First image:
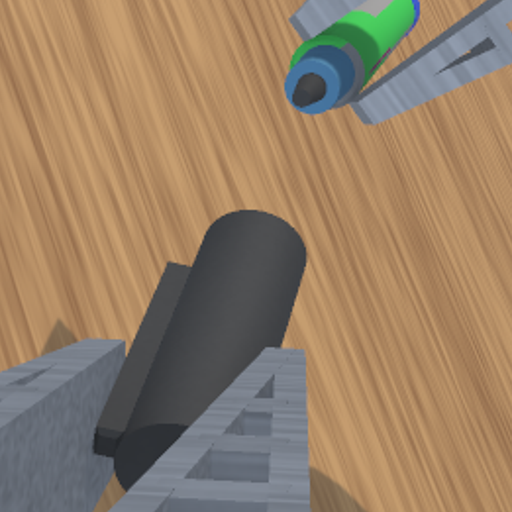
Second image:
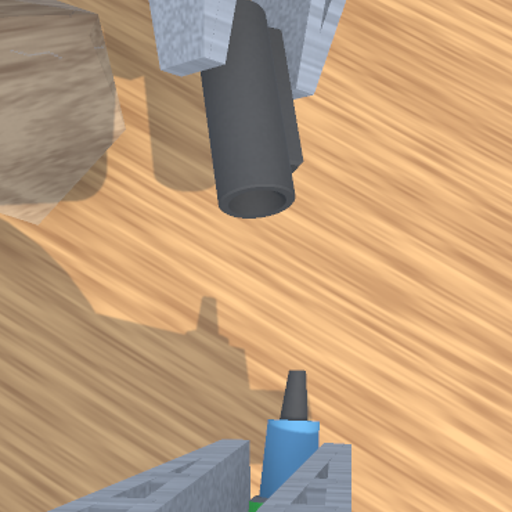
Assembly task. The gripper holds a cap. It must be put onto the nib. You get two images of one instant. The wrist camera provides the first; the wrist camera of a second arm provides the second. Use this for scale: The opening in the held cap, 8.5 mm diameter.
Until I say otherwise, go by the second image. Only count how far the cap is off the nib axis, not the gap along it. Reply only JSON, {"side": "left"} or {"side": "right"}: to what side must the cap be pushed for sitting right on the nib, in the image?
{"side": "right"}

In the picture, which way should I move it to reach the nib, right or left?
right

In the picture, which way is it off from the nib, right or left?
left

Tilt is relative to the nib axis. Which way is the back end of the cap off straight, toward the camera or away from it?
Away from the camera, by 15°.

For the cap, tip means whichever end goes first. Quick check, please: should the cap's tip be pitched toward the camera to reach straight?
No

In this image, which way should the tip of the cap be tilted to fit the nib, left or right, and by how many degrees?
Left, 12 degrees

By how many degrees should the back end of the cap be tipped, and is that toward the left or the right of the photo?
12°, toward the right.

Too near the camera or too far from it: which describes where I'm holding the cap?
Too far from it.

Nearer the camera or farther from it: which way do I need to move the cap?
Nearer the camera.
